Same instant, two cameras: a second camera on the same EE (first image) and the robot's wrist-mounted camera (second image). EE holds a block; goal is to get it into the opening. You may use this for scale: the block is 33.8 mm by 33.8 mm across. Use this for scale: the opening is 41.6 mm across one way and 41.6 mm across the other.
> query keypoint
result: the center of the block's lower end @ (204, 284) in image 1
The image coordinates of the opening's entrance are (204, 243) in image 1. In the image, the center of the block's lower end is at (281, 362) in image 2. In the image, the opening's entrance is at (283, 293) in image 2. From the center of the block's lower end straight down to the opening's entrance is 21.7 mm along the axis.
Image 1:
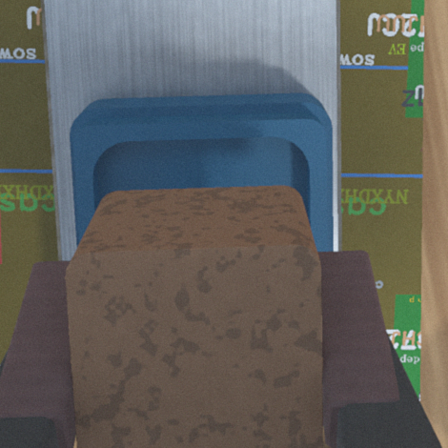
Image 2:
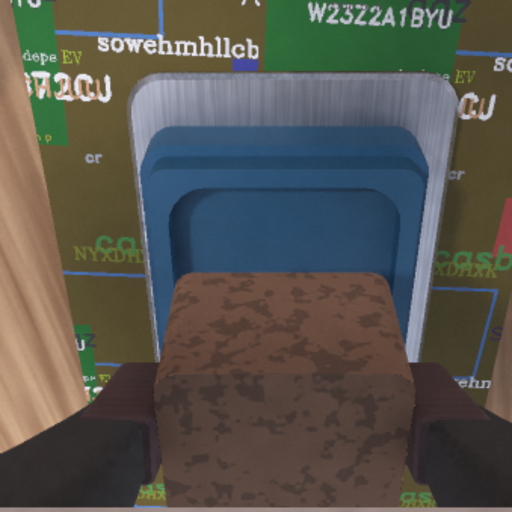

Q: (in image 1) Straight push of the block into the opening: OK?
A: Yes. It's lined up and straight, so guide it straight in.
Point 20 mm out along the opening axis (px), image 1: (200, 285)
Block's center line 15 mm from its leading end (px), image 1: (200, 326)
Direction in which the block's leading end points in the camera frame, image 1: [-0.04, -0.17, 0.99]
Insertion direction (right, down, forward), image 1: [-0.03, -0.17, 0.99]
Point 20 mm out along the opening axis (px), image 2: (285, 352)
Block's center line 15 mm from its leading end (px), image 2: (282, 418)
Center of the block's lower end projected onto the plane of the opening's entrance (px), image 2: (279, 297)
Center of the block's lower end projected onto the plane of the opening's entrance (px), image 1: (207, 238)
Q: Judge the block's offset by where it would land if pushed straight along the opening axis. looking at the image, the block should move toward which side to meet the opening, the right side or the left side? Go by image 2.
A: the right side
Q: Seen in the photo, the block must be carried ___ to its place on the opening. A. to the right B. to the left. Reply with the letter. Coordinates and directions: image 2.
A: A
